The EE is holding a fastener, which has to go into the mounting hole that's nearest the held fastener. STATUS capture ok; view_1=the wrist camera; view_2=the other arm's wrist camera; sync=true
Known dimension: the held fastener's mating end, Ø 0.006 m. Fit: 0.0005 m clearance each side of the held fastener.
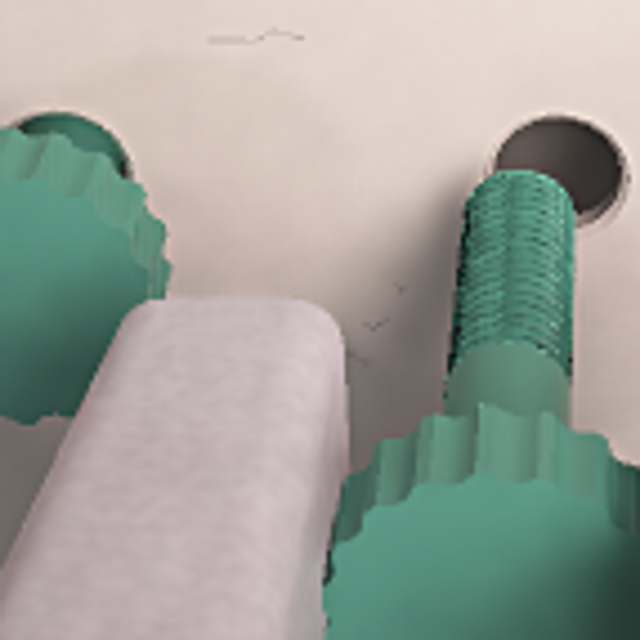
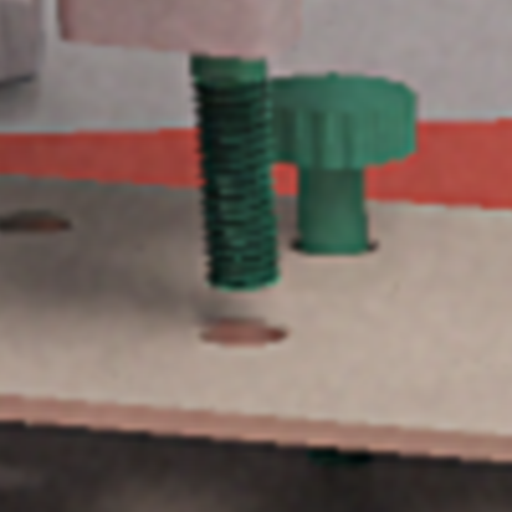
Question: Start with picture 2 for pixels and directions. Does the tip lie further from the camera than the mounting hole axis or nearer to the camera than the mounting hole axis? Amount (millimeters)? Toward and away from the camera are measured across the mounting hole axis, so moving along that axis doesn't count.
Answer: further, 2 mm
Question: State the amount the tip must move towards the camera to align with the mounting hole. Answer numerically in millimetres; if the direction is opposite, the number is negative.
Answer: 2
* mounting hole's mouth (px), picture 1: (556, 179)
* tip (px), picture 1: (519, 215)
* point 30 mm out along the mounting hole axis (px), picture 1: (538, 526)
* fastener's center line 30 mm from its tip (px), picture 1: (494, 596)
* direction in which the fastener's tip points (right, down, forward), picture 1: [-0.01, -0.45, 0.89]
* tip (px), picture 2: (243, 282)
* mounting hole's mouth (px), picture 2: (242, 331)
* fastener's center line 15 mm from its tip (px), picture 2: (229, 83)
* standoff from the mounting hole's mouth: 3 mm
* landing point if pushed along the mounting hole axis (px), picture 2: (245, 324)
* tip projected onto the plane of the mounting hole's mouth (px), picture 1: (521, 184)
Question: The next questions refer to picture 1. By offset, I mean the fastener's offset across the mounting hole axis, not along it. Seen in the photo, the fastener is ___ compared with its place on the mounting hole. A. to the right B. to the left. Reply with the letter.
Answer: B
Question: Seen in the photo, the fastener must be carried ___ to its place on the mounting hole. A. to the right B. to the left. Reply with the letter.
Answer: A
